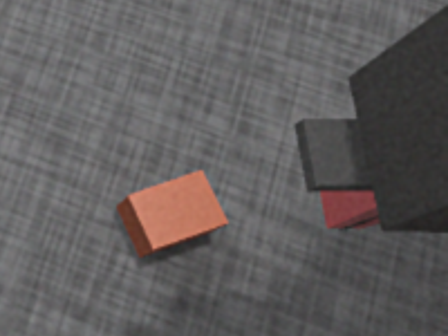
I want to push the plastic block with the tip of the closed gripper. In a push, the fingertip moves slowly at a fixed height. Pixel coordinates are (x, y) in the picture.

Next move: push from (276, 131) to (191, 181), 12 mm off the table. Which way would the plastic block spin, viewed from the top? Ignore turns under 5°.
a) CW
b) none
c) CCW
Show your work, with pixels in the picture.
In the picture, it goes mostly left.
The center of mass is at (170, 214).
The push's line passes above the center of mass.
Pushing left, above the center of mass, turns it counterclockwise.
Answer: c
